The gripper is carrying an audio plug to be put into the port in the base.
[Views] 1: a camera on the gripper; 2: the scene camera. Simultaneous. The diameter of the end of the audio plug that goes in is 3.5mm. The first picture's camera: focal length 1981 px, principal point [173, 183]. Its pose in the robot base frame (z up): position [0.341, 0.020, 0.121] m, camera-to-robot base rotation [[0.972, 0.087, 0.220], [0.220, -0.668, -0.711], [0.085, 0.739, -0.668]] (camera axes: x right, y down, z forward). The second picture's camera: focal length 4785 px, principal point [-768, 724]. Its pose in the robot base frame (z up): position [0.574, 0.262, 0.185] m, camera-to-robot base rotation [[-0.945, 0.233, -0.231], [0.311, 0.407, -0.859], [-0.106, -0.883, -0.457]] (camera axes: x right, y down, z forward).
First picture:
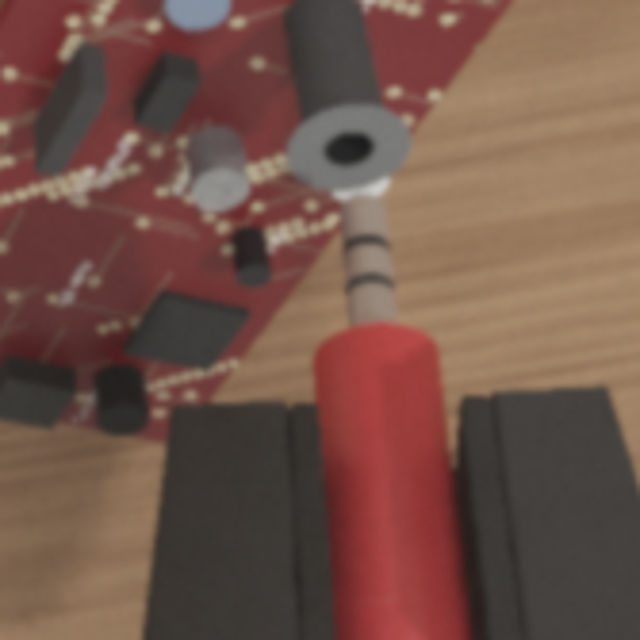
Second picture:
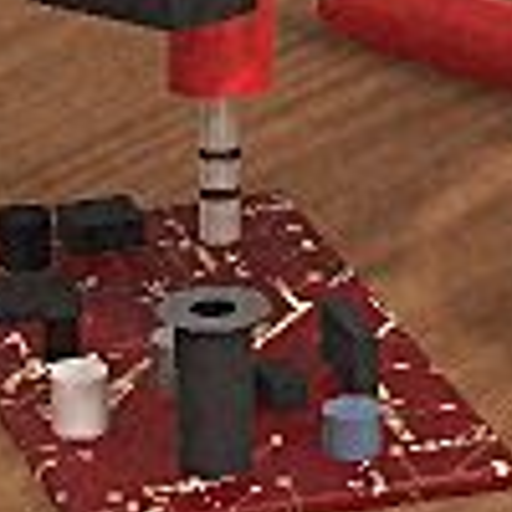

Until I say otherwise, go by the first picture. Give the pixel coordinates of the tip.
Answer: [362, 203]
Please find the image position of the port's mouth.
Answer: [349, 148]
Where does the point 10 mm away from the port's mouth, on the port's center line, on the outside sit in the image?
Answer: [368, 246]
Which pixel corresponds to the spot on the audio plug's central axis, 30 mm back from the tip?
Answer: [394, 562]
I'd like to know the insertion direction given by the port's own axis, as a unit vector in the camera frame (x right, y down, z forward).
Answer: [-0.09, -0.74, 0.67]
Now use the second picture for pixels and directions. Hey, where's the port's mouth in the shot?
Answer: [213, 308]
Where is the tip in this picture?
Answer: [219, 242]
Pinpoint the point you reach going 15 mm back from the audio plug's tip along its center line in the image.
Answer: [219, 73]
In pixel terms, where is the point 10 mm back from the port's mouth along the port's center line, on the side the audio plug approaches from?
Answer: [211, 201]
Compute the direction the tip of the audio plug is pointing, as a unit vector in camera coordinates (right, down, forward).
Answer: [0.08, 0.92, 0.37]
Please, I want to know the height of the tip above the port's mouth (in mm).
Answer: 6.5 mm
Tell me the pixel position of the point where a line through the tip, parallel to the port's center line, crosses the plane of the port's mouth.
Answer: [220, 311]
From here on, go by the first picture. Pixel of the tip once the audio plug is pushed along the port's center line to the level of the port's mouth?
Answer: [349, 141]
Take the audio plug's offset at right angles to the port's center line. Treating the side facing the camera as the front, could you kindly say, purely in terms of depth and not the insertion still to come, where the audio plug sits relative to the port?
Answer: In front of it
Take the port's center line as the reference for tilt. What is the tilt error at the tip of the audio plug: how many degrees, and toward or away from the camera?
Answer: 2.8° toward the camera
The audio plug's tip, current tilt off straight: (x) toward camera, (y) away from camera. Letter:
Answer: x
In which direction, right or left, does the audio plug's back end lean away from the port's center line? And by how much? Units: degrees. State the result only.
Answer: left, 4.8°
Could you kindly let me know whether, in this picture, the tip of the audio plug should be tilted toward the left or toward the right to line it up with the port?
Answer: The tip should be tilted toward the left.
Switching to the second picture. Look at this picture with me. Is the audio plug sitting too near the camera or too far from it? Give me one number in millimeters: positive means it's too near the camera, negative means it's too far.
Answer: +0.7 mm
